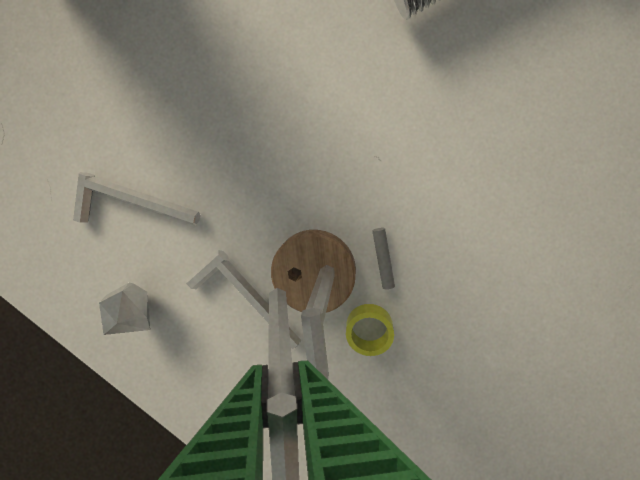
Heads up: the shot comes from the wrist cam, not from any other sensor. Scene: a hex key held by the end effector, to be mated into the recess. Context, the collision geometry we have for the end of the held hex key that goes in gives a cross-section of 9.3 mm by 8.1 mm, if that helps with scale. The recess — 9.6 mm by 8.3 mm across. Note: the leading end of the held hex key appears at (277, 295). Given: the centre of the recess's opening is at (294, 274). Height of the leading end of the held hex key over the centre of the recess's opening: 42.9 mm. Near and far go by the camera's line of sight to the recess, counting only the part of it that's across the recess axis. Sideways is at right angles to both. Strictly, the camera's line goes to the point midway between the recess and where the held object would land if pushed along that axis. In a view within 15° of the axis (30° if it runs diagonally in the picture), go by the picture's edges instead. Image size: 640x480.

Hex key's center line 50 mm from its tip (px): (280, 360)
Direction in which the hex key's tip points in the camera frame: [-0.13, -0.31, 0.94]
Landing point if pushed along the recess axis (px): (294, 268)
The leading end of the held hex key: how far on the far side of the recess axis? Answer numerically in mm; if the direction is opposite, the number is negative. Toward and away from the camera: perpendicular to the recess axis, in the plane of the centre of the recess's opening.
-3.4
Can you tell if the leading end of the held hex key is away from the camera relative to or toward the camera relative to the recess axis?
Toward
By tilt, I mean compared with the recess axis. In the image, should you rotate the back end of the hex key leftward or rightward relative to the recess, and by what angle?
Leftward, 15°
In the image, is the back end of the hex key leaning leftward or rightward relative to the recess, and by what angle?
Rightward, 15°
